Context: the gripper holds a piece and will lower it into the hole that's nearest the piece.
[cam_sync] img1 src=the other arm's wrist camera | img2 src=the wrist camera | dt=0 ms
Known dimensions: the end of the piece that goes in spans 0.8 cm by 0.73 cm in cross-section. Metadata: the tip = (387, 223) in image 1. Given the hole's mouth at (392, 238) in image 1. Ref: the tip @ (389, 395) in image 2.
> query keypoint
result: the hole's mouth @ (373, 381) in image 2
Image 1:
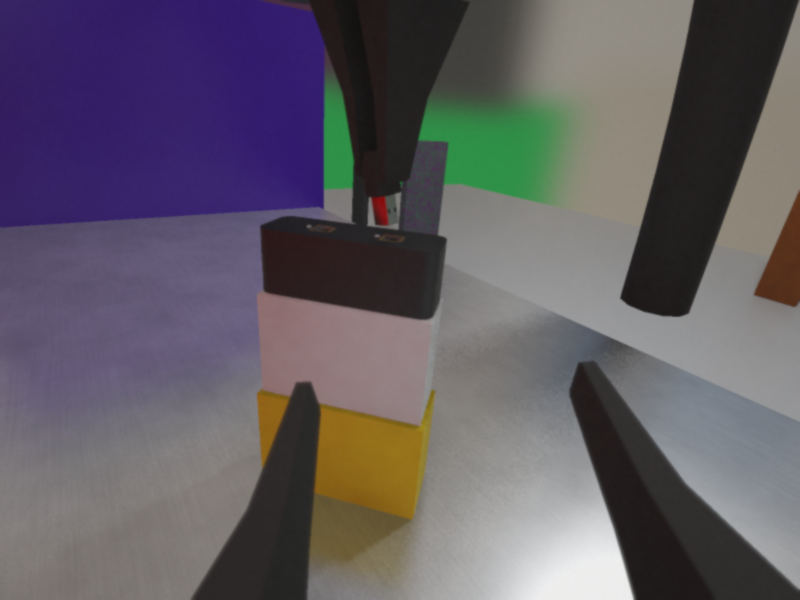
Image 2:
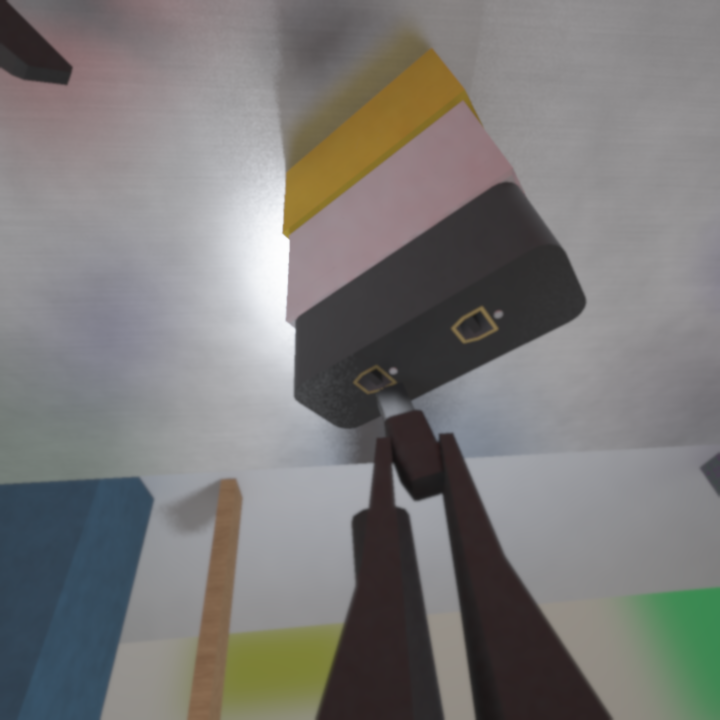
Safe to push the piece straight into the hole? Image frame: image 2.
No. Tilt the piece's tail end 10.0 degrees left and 5.8 degrees away from the camera, pivoting on its tip. Turn it 31.6 degrees counterclockwise, as seen from its tail end. Move the piece 4 mm left and 1 mm towards the camera. Then push it straight in.
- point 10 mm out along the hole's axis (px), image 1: (394, 214)
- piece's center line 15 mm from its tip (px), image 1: (383, 187)
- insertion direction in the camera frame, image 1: [-0.07, 0.91, 0.40]
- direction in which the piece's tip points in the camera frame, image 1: [0.12, 0.93, 0.35]
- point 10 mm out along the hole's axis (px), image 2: (377, 410)
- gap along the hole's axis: 5 mm
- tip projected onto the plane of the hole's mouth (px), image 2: (387, 380)
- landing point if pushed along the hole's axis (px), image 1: (387, 236)

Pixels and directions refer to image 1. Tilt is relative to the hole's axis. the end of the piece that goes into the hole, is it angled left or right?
right

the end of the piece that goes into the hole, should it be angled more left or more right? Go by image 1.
left
